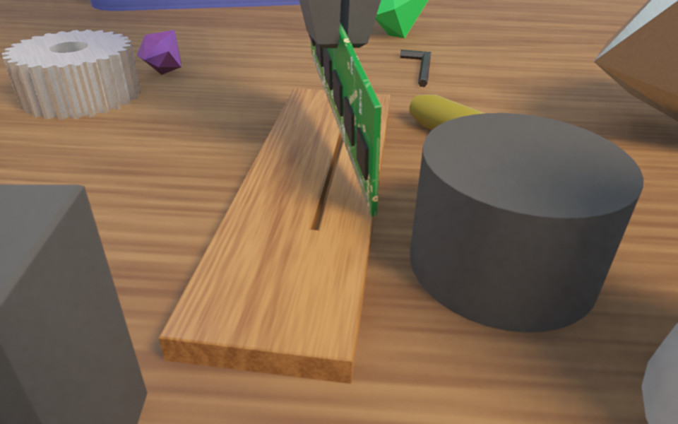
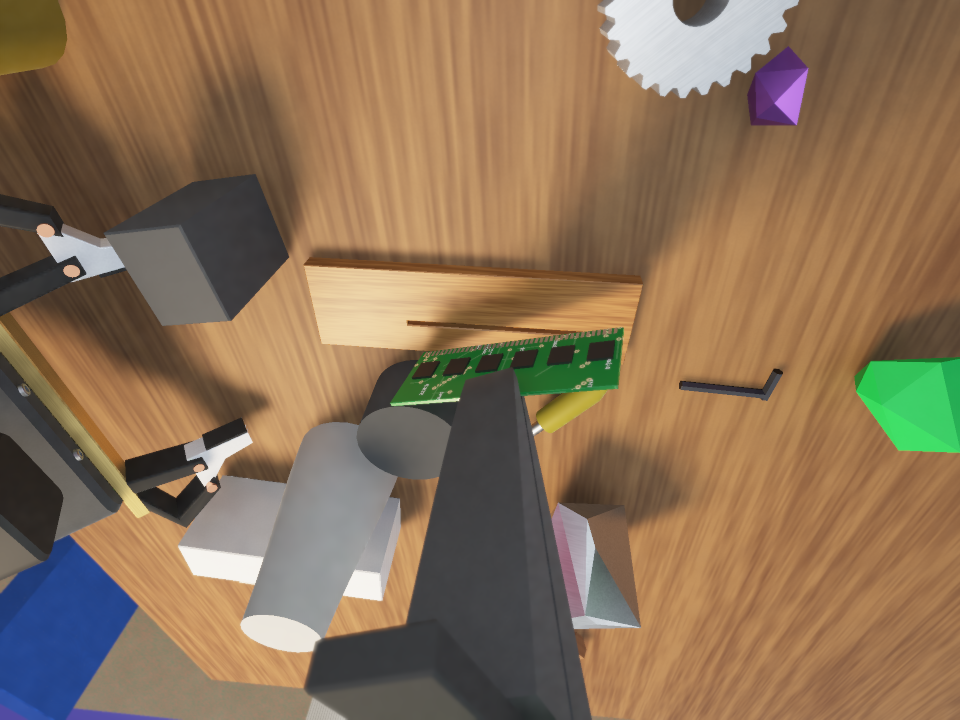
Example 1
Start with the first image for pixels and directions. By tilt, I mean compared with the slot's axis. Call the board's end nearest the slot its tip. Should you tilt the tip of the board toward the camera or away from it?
toward

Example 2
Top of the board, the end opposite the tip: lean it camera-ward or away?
Away

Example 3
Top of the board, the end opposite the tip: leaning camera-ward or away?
Camera-ward

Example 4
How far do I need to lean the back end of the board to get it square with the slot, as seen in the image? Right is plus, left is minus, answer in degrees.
2°

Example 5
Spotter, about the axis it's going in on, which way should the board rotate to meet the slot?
Clockwise

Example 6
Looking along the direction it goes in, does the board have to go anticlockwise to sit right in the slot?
No

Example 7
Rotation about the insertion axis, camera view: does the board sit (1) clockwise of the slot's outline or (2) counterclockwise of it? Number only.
2

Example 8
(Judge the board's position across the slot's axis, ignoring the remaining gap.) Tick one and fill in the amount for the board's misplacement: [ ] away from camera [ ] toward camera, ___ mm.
Away from camera, 2.8 mm

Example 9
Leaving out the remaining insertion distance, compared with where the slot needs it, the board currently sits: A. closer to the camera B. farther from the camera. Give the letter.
B
